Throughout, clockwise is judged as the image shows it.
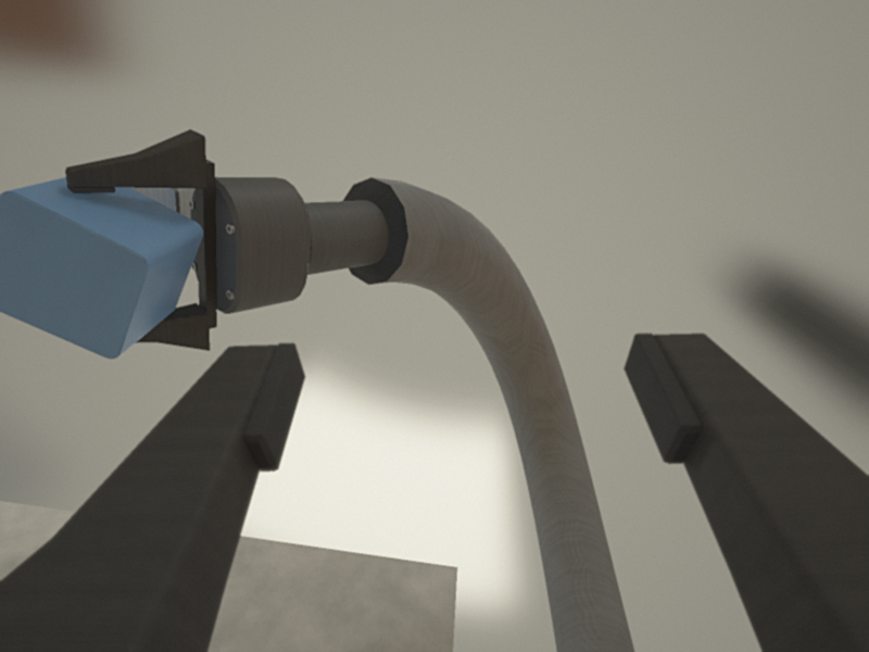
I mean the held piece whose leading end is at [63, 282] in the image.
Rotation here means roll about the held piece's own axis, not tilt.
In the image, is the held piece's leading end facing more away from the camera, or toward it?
toward
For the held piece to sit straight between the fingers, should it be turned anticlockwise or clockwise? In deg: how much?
anticlockwise, 19°
